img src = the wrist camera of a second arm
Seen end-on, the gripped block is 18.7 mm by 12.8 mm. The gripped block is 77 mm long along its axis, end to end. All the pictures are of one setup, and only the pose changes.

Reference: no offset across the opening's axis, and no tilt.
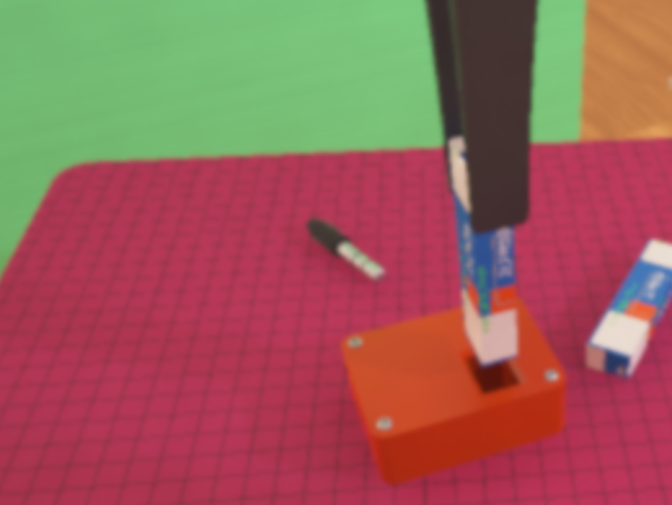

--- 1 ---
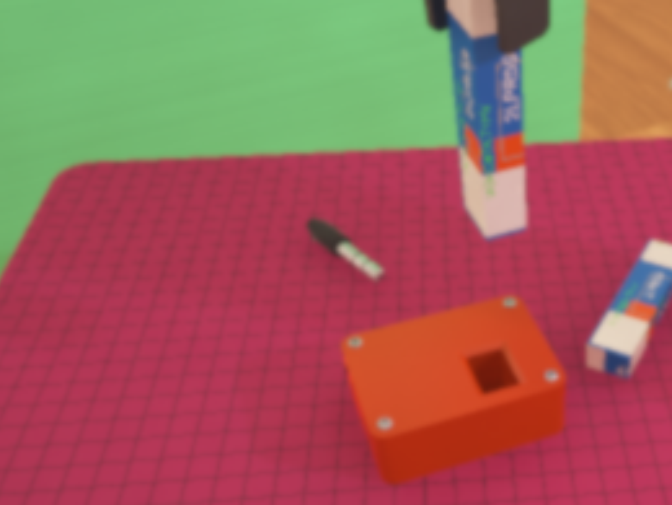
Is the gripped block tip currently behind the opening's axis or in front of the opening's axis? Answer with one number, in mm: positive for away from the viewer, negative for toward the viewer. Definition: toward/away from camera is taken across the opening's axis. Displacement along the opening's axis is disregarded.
-1
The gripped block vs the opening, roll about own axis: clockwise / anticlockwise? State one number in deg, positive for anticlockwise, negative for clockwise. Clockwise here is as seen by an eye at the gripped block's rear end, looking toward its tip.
2
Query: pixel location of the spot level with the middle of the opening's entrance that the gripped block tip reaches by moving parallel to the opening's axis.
(501, 368)

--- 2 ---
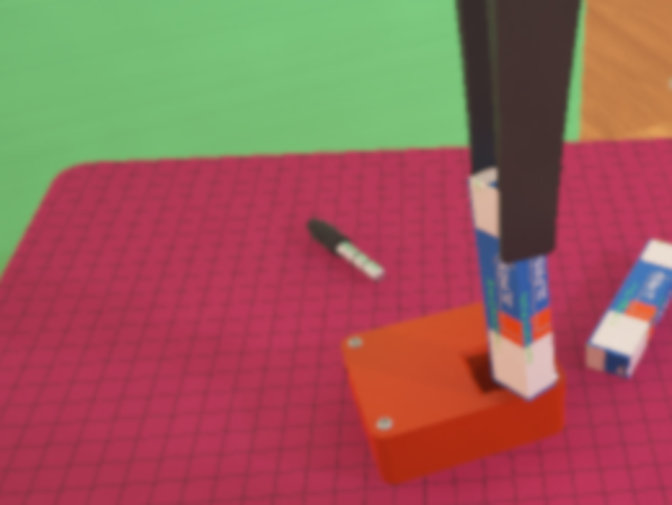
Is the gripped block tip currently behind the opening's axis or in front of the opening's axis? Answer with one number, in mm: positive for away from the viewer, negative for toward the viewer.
-10
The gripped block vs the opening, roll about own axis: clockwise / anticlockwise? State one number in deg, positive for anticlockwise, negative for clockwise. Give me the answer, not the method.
22
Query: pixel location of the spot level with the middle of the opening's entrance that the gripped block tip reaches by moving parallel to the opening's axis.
(524, 385)

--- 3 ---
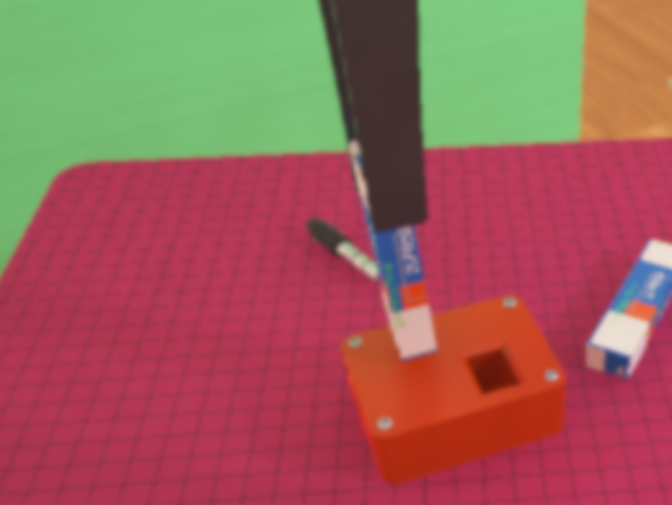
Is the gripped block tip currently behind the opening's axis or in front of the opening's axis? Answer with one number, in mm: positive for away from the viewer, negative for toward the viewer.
14
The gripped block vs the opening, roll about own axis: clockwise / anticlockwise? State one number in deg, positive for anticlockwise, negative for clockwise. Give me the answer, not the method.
-2
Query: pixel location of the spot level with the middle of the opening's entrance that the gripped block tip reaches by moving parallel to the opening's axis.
(414, 348)

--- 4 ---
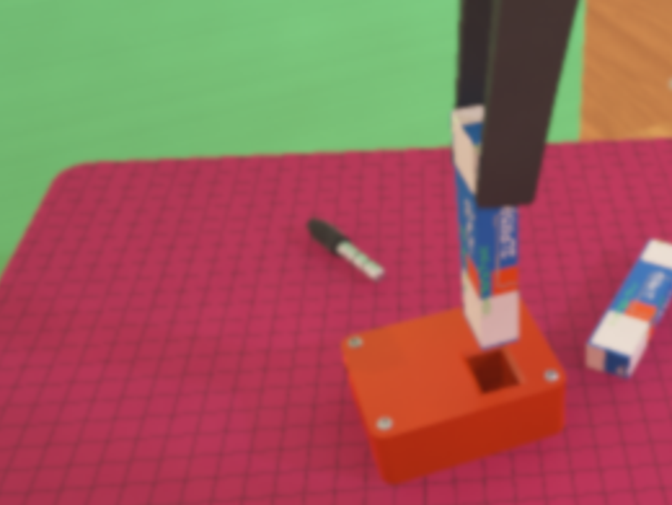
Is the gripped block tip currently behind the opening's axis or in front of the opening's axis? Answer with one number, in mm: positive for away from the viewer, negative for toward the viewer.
-3
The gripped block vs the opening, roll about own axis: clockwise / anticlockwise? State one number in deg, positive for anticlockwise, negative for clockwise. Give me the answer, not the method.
0
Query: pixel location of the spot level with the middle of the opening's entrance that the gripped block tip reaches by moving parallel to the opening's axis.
(493, 373)

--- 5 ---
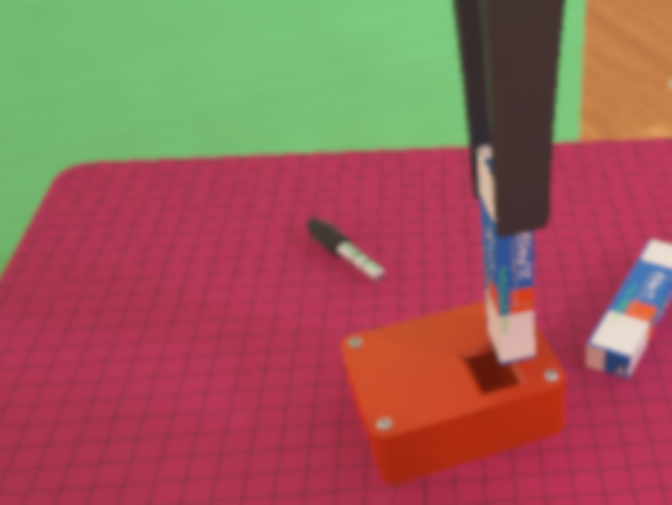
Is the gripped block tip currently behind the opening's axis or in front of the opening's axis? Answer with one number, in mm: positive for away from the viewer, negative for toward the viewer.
11
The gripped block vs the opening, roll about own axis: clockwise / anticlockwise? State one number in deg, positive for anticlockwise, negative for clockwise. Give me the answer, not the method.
-5
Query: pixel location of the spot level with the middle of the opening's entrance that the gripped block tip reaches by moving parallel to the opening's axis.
(511, 346)

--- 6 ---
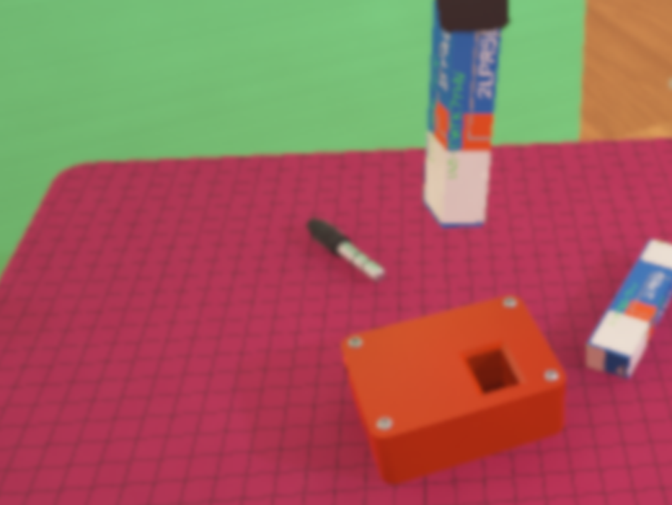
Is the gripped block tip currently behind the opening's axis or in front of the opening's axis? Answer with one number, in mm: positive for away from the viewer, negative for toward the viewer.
-3
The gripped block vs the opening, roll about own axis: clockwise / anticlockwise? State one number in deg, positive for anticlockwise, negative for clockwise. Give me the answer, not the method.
0
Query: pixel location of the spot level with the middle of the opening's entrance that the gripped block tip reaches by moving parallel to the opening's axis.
(467, 374)

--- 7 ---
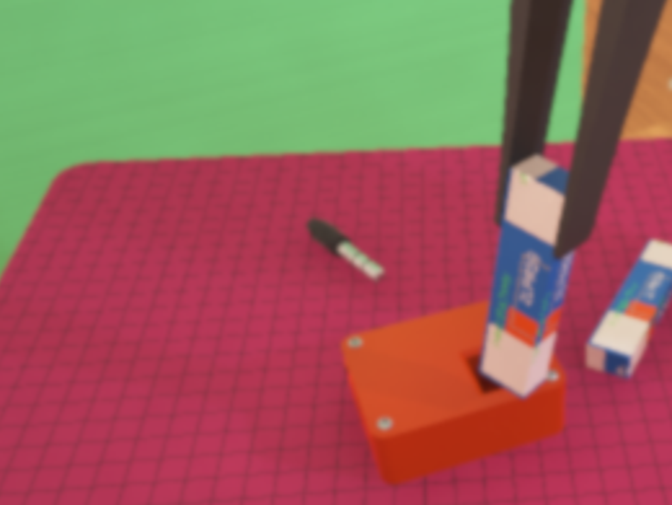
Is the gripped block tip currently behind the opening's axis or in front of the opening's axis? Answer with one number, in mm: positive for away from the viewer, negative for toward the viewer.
-18
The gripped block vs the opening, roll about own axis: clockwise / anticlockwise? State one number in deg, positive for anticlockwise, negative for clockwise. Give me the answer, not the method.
32
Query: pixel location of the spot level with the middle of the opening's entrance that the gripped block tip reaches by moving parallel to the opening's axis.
(512, 402)
